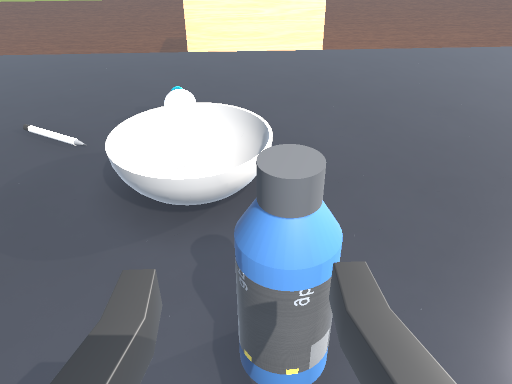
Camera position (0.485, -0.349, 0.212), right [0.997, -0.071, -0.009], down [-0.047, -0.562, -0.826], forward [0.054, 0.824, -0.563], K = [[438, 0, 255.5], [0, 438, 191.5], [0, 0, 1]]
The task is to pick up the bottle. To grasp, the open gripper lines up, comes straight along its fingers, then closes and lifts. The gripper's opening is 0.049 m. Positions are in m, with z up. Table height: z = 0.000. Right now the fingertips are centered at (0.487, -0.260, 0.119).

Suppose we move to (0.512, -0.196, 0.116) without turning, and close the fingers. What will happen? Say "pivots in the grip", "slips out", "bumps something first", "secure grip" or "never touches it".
secure grip
